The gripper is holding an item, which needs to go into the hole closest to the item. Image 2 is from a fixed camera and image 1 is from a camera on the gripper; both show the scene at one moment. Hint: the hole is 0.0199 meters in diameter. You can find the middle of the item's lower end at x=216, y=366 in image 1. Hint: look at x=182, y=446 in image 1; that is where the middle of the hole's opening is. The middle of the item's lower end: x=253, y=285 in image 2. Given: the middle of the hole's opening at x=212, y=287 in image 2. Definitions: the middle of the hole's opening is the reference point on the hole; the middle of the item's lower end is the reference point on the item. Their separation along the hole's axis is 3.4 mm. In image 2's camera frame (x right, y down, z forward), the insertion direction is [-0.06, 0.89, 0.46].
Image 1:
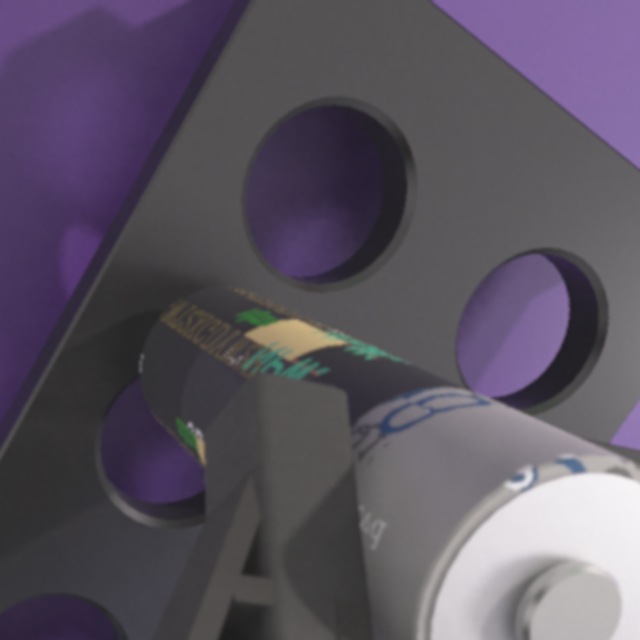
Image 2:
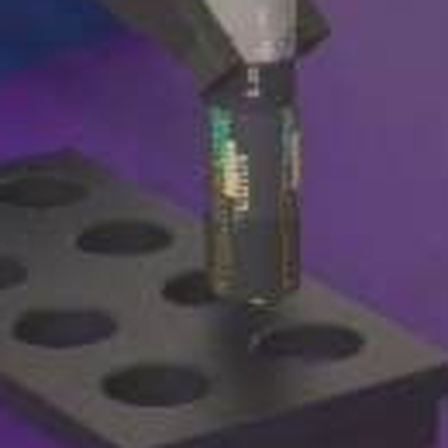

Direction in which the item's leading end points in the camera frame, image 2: [-0.06, 0.88, 0.47]
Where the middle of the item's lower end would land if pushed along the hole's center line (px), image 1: x=207, y=360

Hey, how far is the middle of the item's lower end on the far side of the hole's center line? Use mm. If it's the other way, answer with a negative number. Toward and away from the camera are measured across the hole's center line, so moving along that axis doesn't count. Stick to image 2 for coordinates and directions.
-7.3

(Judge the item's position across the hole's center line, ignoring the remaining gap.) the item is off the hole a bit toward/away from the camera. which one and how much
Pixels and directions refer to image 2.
toward, 7.3 mm

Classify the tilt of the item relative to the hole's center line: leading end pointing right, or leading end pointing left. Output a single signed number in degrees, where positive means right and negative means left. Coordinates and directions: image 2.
-0.3
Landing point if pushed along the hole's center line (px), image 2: x=253, y=301
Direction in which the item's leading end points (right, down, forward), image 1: [-0.23, -0.34, 0.91]
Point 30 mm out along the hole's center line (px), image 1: x=267, y=539

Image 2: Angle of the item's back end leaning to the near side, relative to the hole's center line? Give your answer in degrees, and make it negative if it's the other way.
0.6
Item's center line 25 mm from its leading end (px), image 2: x=250, y=165
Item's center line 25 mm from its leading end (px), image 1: x=298, y=424
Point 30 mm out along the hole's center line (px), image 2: x=207, y=144

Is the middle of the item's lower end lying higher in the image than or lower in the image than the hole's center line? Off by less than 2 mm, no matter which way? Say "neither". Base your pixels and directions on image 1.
Higher

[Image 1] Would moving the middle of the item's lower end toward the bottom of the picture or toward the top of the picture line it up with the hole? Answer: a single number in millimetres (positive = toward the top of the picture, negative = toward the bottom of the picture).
-10.4
